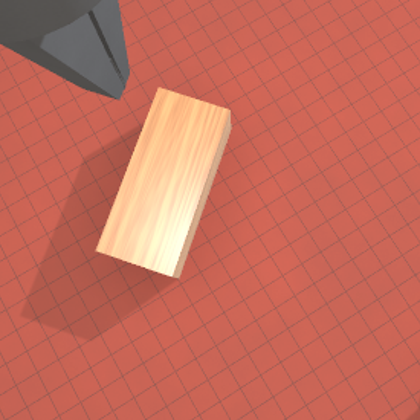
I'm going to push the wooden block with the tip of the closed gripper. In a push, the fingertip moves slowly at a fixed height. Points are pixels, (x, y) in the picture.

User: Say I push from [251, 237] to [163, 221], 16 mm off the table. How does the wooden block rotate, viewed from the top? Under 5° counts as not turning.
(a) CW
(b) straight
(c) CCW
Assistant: a
